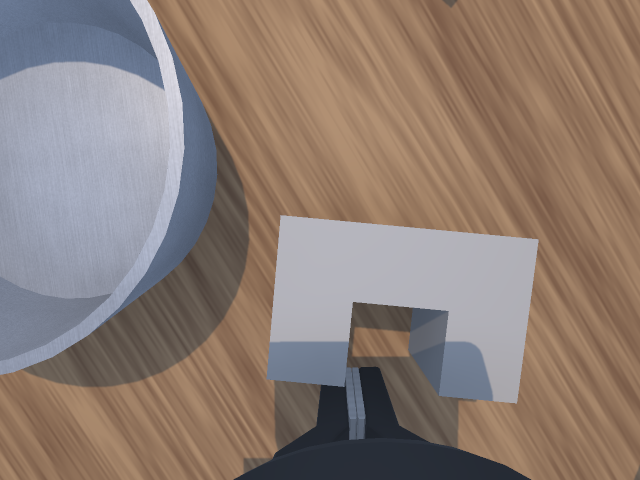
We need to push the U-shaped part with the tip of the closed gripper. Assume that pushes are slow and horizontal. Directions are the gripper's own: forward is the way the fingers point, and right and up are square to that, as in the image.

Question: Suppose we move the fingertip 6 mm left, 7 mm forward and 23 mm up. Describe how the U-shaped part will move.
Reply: It slides, and turns clockwise by about 20° (seen from above).
